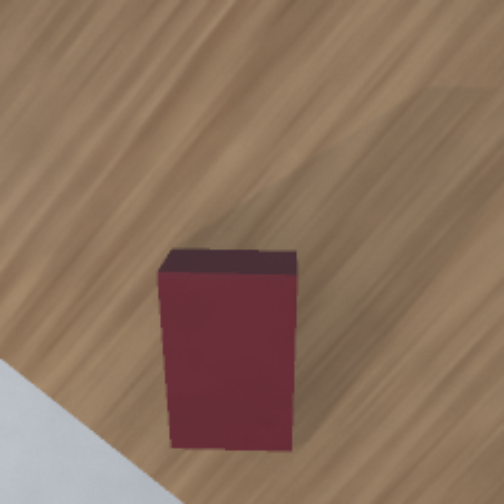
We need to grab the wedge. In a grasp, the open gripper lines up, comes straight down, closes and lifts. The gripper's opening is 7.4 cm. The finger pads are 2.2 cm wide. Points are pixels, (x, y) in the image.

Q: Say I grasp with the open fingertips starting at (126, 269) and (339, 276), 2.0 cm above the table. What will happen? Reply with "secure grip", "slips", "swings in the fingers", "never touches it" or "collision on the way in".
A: secure grip
